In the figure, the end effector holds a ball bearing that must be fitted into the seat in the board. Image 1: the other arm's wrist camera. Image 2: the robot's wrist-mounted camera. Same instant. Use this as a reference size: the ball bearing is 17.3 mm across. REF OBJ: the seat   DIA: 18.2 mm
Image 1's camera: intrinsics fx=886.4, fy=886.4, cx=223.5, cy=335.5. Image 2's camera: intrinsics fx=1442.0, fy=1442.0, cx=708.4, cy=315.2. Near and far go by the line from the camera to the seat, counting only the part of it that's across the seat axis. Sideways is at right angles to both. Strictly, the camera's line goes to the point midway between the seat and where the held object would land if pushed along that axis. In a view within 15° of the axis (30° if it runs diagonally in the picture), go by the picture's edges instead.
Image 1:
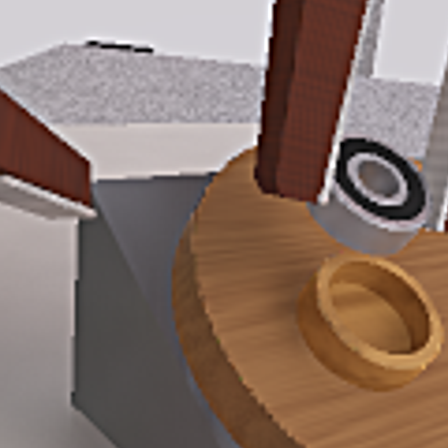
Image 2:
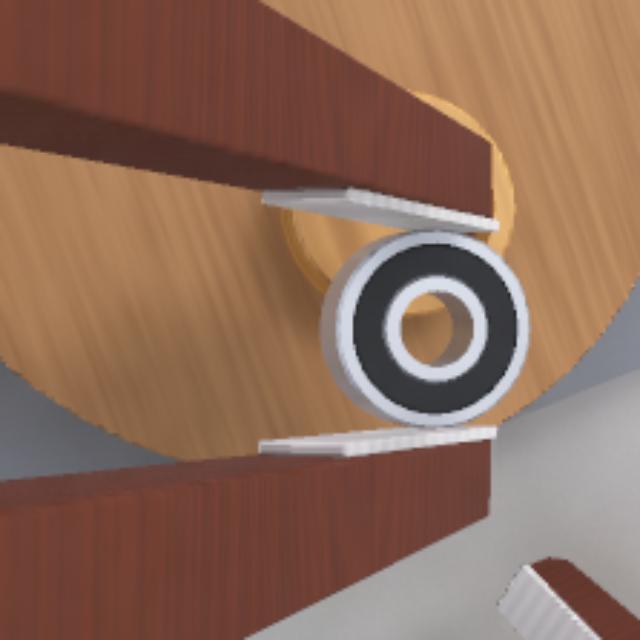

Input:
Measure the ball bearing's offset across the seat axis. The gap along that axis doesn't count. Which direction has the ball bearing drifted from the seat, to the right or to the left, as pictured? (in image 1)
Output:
It has drifted to the left.
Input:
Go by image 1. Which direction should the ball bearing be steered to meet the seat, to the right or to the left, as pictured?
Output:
It should be steered to the right.
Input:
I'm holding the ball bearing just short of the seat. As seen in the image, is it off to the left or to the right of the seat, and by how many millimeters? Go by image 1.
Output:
To the left, 12 mm
